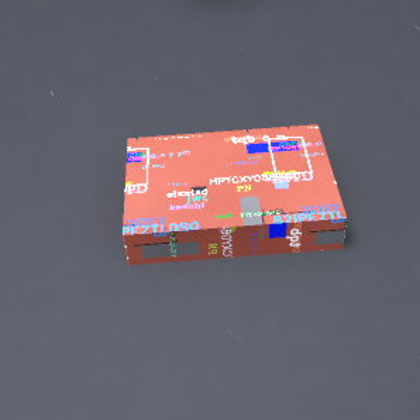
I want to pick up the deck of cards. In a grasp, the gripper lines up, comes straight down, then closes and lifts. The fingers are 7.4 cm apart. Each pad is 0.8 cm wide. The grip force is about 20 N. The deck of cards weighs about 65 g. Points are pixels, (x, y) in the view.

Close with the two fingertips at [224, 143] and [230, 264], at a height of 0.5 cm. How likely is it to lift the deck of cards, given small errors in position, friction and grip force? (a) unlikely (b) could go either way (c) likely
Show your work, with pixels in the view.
Way in: clear.
The fingers overlap it by 1.1 cm from their tips.
Width at the pads: 5.8 cm
Once gripped, the pads press on it head-on.
Weight: about 65 g
Center of mass: [229, 190], 0.1 cm horizontally from the middle of where it's gripped
The pads can hold that.
Answer: c
